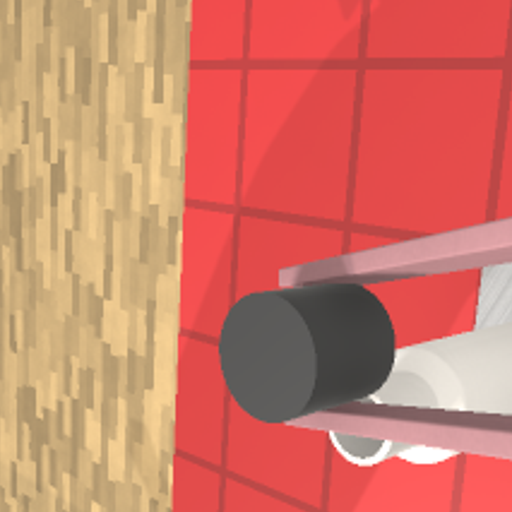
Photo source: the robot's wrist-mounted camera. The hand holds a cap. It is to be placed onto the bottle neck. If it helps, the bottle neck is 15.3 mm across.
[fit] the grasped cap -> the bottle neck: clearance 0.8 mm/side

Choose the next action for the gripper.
Shift the cap 15.0 mm down in the image and 9.8 mm away from the camera. Then push it straight on.

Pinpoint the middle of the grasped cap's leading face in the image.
[347, 340]

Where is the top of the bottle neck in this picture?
[358, 425]

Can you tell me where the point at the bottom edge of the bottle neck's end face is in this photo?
[369, 465]

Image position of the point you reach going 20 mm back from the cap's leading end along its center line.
[268, 357]

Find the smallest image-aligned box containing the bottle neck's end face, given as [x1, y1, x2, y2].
[326, 385, 392, 465]

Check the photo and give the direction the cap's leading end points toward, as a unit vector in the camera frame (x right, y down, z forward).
[0.65, -0.12, 0.75]

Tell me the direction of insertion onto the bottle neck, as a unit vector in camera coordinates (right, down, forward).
[0.65, -0.12, 0.75]

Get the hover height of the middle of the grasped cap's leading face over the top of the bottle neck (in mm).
8.6 mm

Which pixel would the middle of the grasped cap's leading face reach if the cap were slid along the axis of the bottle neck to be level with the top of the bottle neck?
[376, 334]
